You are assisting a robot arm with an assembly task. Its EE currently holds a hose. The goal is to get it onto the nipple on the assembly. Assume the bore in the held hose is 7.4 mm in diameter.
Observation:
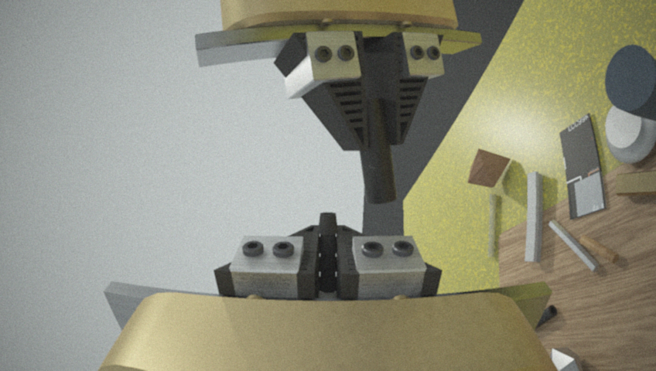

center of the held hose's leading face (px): [381, 200]
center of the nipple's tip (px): [327, 213]
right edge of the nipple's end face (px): [336, 213]
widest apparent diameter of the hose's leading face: 31 px
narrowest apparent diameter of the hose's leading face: 7 px
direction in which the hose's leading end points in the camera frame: [0.15, 0.98, 0.15]
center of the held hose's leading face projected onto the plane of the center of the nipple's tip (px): [381, 203]
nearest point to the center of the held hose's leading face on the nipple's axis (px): [327, 210]

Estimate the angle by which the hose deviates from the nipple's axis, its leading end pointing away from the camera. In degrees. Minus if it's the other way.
3

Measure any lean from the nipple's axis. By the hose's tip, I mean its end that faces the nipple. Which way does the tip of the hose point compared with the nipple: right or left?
Right

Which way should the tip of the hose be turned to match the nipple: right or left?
Left

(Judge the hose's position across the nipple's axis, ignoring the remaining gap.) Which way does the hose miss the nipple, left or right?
right

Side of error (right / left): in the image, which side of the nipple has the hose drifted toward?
Right

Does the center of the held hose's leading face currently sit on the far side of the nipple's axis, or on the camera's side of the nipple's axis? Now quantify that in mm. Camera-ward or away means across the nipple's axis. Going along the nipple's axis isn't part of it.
22.9 mm to the far side

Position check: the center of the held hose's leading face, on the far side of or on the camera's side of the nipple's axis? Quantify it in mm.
22.9 mm to the far side
